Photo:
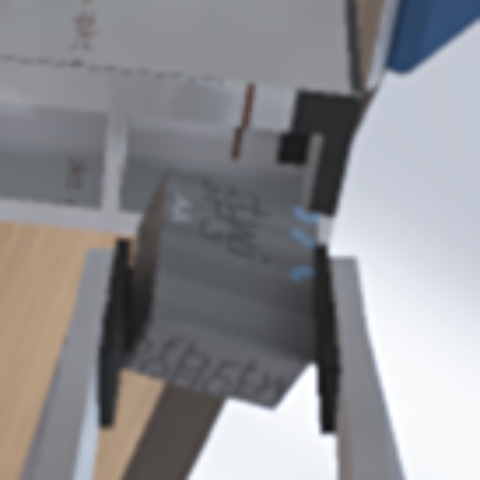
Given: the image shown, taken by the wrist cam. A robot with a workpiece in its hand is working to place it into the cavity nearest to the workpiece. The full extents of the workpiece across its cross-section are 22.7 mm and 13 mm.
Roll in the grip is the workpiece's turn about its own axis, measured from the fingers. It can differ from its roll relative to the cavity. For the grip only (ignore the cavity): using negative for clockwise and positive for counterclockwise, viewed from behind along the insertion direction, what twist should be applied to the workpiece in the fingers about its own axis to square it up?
21°
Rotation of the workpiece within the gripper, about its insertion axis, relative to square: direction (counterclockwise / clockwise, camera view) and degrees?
clockwise, 21°
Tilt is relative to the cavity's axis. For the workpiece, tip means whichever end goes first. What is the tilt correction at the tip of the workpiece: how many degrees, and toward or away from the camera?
5° away from the camera
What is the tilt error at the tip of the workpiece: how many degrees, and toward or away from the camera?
5° toward the camera
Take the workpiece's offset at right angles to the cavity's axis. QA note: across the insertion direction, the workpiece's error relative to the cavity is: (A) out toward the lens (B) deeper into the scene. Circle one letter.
A
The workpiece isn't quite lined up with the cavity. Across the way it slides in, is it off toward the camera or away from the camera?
toward
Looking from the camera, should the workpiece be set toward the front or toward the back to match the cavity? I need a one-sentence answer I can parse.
It should be set toward the back.
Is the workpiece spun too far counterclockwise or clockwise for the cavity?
Clockwise
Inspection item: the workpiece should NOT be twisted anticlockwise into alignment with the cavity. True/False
False
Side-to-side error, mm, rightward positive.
2 mm
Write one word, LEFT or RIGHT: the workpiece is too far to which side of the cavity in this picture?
RIGHT
